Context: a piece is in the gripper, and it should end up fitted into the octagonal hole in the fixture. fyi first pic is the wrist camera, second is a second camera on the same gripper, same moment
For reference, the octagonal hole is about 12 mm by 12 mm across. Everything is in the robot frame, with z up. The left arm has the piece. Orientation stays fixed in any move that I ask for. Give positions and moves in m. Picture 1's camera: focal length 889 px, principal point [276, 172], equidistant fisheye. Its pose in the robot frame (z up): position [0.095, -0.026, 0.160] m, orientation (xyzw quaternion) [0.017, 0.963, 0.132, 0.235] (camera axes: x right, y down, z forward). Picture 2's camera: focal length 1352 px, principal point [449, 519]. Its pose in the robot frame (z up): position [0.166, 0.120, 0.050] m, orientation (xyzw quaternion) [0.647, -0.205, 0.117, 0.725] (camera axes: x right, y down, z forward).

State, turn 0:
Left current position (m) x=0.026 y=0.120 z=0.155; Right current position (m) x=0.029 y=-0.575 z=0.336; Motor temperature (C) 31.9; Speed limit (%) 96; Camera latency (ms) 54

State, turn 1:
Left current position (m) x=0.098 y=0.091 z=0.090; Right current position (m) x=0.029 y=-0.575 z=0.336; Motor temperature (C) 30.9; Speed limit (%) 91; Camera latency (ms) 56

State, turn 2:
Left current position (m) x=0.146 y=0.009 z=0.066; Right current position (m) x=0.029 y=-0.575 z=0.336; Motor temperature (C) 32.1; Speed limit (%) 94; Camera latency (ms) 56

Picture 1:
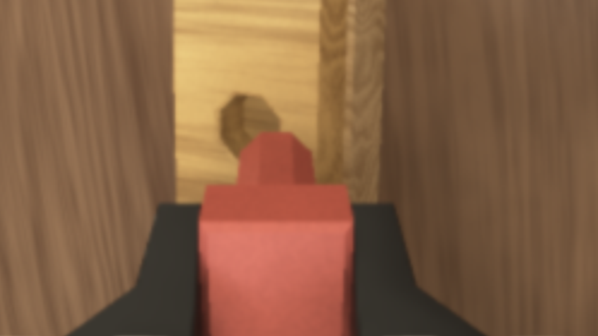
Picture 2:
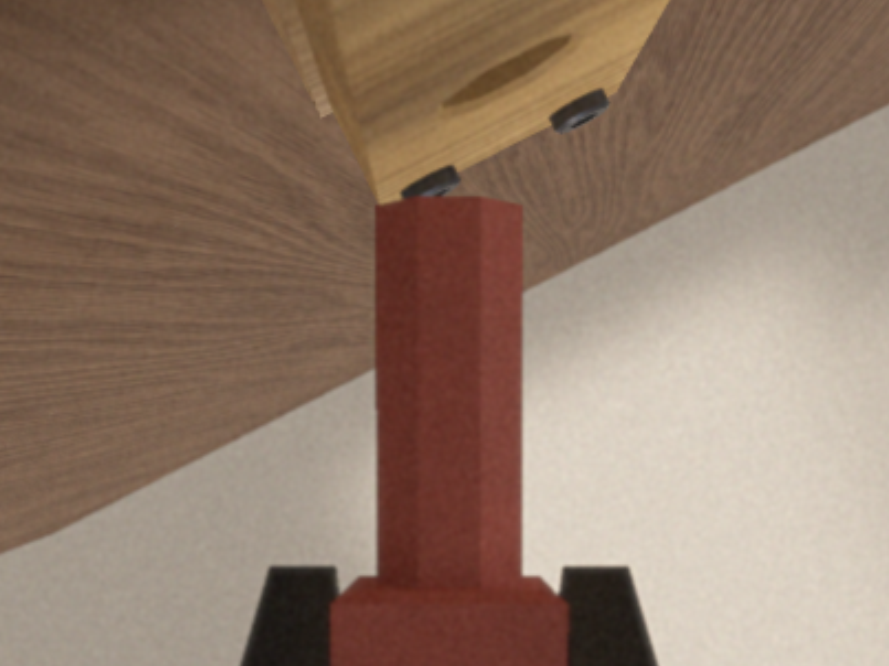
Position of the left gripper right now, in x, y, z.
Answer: x=0.146 y=0.009 z=0.066
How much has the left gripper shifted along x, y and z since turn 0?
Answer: x=0.120 y=-0.111 z=-0.089
